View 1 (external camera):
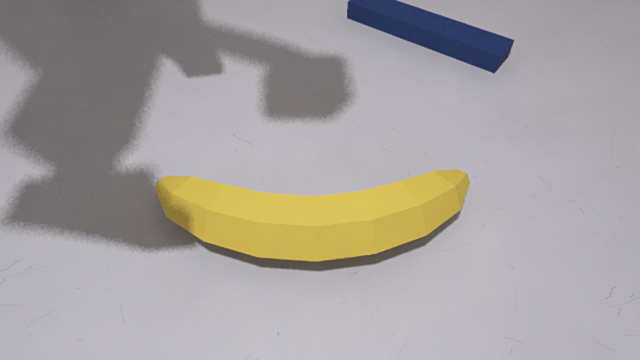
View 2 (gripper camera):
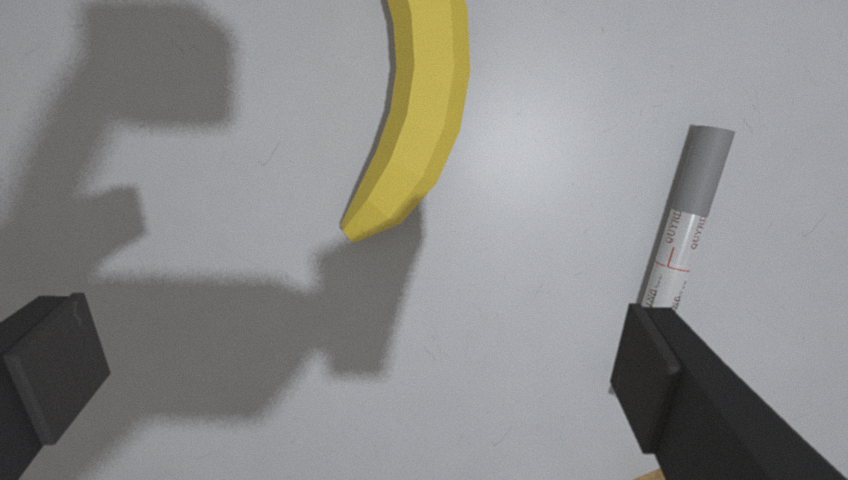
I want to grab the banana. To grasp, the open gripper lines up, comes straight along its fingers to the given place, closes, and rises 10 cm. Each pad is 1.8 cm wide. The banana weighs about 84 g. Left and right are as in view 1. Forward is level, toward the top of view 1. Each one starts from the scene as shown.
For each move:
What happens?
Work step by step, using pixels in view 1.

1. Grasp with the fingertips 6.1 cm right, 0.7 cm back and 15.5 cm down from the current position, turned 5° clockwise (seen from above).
Open fingertips: (306, 323) and (314, 156)
Their height above the table: 1.0 cm
Way in: clear.
The fingers overlap it by 2.1 cm from their tips.
Width at the pads: 3.3 cm
Once gripped, the pads press on it about 5° from head-on.
Weight: about 84 g
Center of mass: (314, 215)
The pads can hold that.
Answer: It's held firmly, and lifts cleanly.

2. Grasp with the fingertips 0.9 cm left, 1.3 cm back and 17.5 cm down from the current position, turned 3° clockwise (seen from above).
Open fingertips: (187, 187) and (145, 354)
Their height above the table: -0.9 cm
Way in: a finger hits the table at (109, 350).
Answer: A finger hits the table on the way in.

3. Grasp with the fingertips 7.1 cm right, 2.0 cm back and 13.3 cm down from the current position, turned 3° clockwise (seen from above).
Open fingertips: (332, 142) and (338, 331)
Their height above the table: 3.3 cm
Way in: clear.
Between the pads: nothing. They close 0.2 cm short of it.
Answer: The fingers miss it, and close on air.
